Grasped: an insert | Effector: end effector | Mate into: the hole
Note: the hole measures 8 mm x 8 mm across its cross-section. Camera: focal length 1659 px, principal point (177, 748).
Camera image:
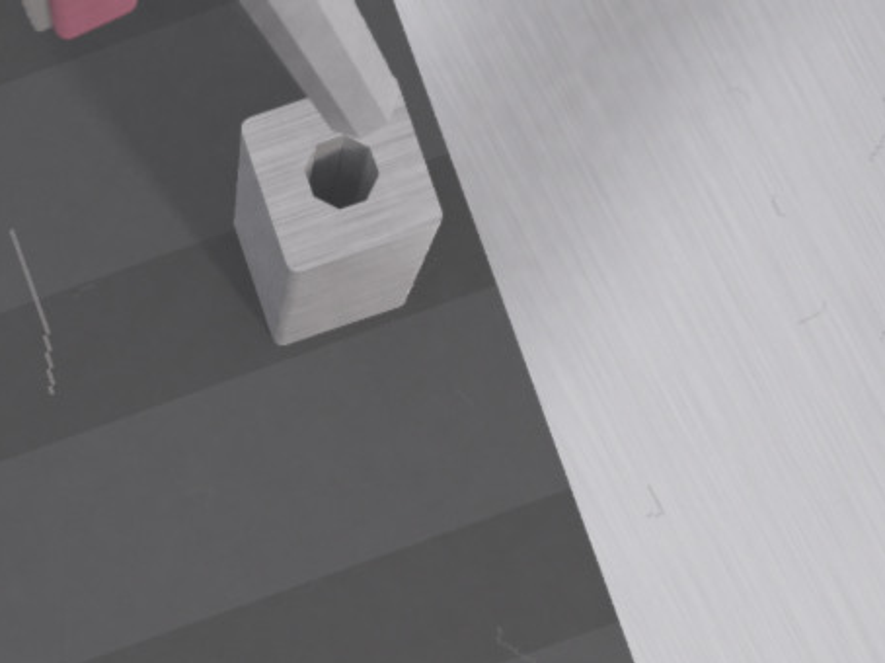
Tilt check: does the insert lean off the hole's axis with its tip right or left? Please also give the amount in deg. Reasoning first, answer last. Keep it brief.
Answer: Tip at (359, 98)
20 mm back along its center line: (319, 33)
If it were straight, that would be at (382, 5)
The difference has a component of 54.8 px left
At about 11.23 px/mm, that's 54.8 / 11.23 = 4.9 mm
Its rear end leans asin(4.9 / 20) = 14° that way, so its tip points right
So: 14° right

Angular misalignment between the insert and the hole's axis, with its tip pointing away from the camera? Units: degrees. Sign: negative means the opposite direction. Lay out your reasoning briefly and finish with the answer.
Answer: Tip at (359, 98)
20 mm back along its center line: (319, 33)
If it were straight, that would be at (382, 5)
The difference has a component of 37.1 px towards the camera
At about 11.14 px/mm, that's 37.1 / 11.14 = 3.3 mm
Its rear end leans asin(3.3 / 20) = 9° that way, so its tip points away from the camera
So: 9

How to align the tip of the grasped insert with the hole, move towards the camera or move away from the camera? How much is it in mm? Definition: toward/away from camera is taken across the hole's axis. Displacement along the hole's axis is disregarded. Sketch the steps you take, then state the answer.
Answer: Tip at (359, 98), hole at (341, 172)
Gap along the axis ≈ 21.7 mm
Pushed straight in, it lands at (340, 177)
Its miss has a component of 5.2 px towards the camera
Scale that way ≈ 8.72 px/mm
Offset = 5.2 / 8.72 = 0.6 mm
So: 0.6 mm away
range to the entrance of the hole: 20.1 cm
